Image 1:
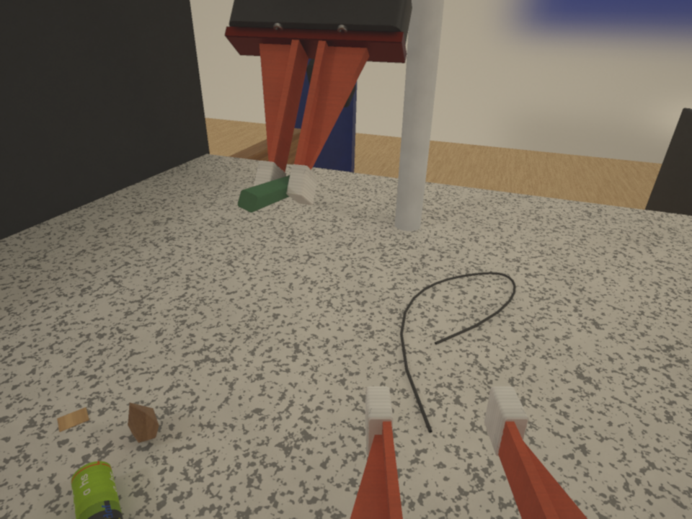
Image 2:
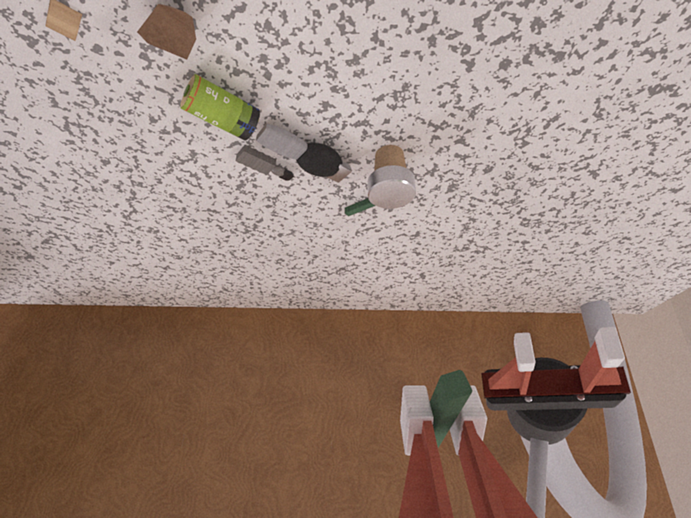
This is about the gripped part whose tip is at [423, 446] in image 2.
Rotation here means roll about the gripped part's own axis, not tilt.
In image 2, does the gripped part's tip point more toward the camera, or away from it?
Away
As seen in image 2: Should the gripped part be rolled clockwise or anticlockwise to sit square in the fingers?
Clockwise
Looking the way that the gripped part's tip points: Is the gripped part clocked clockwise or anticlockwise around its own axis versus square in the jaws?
Anticlockwise
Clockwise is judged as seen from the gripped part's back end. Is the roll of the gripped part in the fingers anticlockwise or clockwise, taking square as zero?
Anticlockwise
